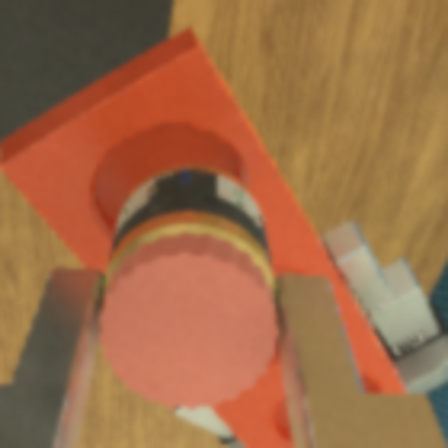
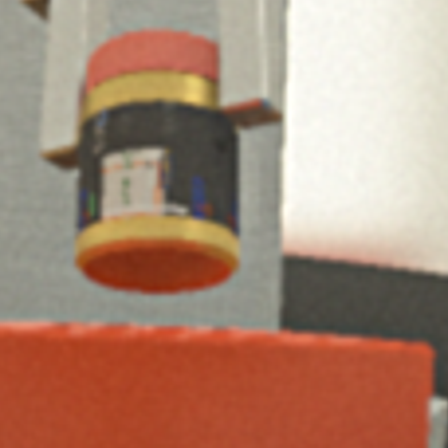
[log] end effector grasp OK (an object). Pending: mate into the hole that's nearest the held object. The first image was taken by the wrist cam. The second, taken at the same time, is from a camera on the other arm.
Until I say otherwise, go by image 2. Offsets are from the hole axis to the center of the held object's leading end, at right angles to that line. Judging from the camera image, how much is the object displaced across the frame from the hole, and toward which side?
1.8 mm toward the right
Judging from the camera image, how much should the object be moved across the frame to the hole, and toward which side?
1.8 mm toward the left
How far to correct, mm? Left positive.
1.8 mm
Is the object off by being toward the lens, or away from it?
Toward the lens, 6.3 mm.
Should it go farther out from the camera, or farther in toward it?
Farther out from the camera, 6.3 mm.
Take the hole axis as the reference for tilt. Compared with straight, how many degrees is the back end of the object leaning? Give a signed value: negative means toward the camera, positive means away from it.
+15°
